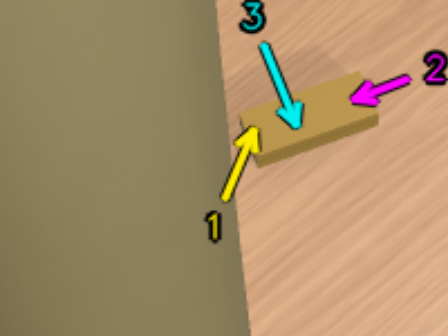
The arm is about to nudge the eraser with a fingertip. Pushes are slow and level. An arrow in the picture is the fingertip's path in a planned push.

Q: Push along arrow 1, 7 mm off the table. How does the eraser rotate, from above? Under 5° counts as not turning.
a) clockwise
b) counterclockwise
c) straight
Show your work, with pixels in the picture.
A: The push goes from (225, 197) to (253, 130).
In the picture, it goes mostly up.
The center of mass is at (308, 119).
The push's line passes left of the center of mass.
Pushing up, left of the center of mass, turns it clockwise.
Answer: a
